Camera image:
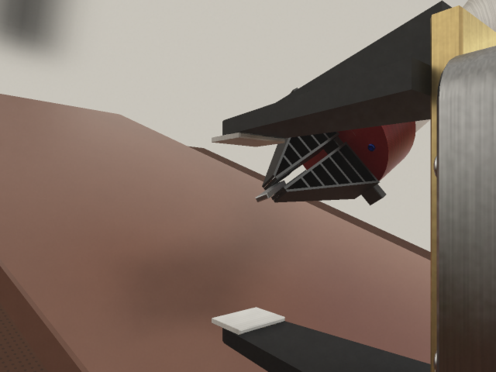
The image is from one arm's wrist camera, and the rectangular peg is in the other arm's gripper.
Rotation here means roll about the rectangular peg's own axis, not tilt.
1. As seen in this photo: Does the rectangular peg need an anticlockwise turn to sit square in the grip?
Yes

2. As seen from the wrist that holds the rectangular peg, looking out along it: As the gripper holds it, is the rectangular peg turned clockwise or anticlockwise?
Anticlockwise
